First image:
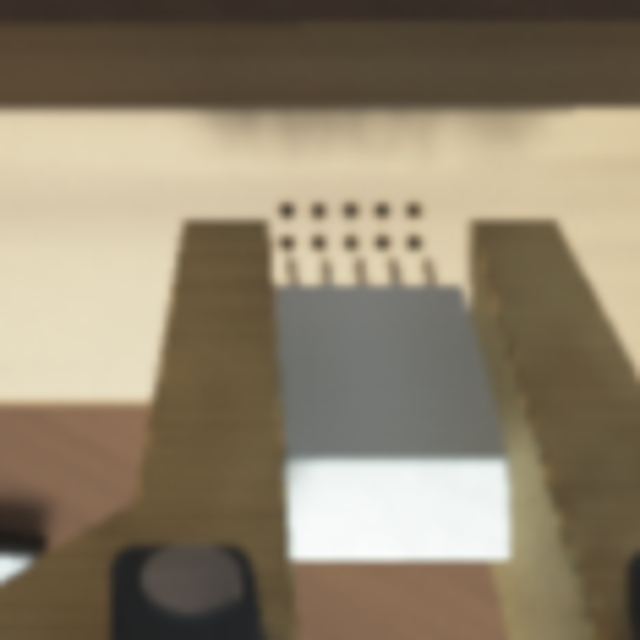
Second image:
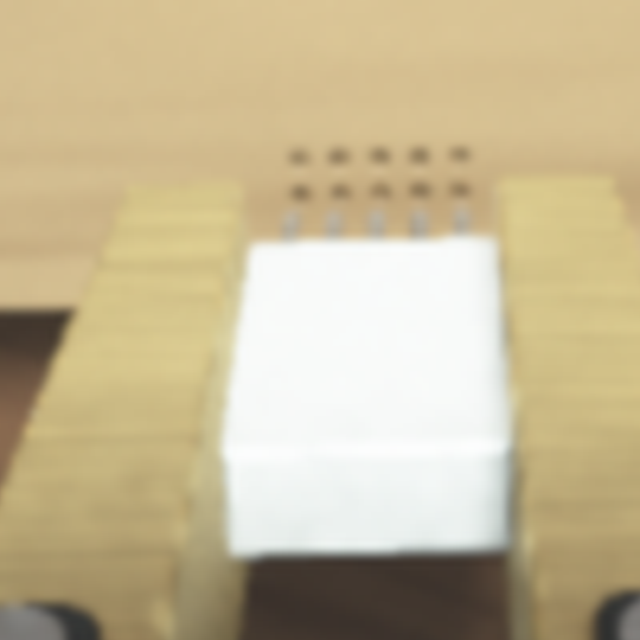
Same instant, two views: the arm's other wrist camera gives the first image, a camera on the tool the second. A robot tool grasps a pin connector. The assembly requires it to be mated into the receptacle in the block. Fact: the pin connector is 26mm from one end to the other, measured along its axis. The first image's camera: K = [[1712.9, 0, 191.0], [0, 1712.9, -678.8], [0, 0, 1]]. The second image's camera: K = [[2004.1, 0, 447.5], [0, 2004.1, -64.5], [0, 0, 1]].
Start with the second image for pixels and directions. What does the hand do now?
It's lined up and straight, so guide it straight in.
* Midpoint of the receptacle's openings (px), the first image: (350,226)
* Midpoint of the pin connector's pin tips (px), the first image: (359,281)
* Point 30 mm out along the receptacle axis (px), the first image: (390,467)
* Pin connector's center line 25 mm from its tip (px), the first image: (394,500)
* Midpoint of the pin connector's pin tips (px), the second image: (377,236)
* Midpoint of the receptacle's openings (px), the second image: (379,176)
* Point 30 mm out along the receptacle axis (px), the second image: (368,459)
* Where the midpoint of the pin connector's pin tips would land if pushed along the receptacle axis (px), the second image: (379,174)
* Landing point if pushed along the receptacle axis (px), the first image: (350,228)
